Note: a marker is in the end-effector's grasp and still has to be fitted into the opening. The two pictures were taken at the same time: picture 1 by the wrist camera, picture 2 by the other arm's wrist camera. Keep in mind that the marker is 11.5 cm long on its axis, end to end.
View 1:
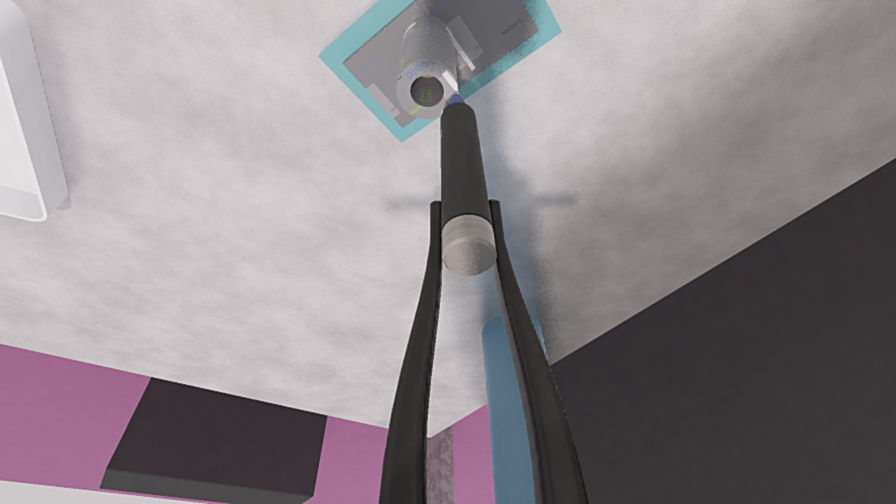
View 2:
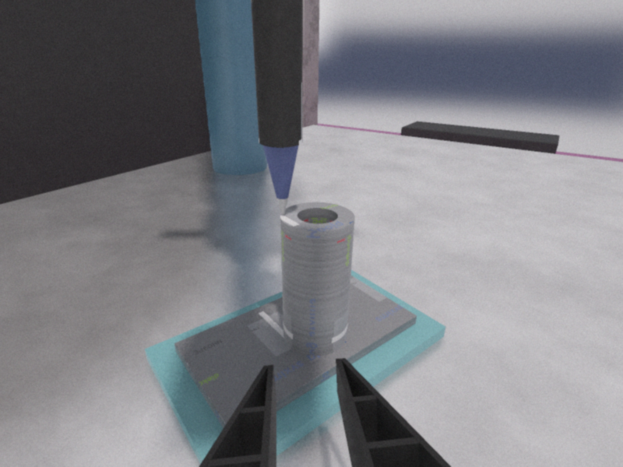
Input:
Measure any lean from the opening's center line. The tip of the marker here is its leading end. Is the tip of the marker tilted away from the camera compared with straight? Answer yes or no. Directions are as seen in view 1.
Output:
yes
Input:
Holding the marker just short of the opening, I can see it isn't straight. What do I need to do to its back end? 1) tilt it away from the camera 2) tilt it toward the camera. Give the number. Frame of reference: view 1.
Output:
1
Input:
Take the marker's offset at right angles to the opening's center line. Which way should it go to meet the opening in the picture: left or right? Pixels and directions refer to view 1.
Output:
Left
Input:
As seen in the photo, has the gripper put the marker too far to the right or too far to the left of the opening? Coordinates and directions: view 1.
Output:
It has put it too far to the right.
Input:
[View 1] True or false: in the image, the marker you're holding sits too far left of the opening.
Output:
False
